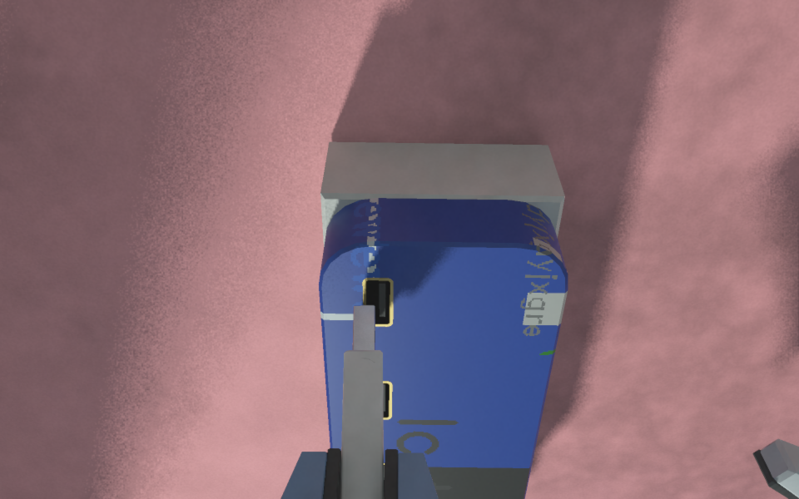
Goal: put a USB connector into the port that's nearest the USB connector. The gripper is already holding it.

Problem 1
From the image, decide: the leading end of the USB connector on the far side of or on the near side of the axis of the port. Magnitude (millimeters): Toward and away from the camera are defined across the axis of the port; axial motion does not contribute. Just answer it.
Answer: far side, 2.1 mm
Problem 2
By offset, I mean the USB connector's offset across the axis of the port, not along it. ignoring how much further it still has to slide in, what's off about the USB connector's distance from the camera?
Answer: it's too far
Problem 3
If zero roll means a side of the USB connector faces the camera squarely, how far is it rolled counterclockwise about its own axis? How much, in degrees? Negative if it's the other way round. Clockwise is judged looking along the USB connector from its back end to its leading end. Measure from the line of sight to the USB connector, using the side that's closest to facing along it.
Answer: 1
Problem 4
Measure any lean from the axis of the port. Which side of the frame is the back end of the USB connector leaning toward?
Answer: Right
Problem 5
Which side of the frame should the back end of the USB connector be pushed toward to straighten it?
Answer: Left
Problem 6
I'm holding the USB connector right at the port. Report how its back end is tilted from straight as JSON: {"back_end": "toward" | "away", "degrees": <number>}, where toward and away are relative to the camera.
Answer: {"back_end": "away", "degrees": 17}
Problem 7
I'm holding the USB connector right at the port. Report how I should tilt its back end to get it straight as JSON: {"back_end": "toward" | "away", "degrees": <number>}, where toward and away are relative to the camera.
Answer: {"back_end": "toward", "degrees": 17}
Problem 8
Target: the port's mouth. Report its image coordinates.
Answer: (378, 302)
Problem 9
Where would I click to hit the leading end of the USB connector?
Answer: (364, 319)
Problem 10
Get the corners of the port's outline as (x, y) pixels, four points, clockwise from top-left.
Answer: (365, 280), (390, 280), (389, 324), (366, 323)
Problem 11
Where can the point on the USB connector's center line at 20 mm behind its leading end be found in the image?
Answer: (364, 406)
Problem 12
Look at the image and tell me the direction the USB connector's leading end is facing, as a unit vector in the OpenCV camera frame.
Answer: [-0.02, -0.81, 0.58]
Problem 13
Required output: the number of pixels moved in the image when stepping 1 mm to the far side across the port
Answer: 3.5
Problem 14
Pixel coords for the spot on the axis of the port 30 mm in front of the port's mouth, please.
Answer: (373, 411)
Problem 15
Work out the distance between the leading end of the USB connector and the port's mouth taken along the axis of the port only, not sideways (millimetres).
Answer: 3.1 mm
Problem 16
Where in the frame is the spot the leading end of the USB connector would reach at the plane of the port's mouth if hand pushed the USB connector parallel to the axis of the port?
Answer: (365, 309)
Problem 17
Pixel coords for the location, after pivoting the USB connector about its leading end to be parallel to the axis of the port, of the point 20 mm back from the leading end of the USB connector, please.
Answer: (360, 389)
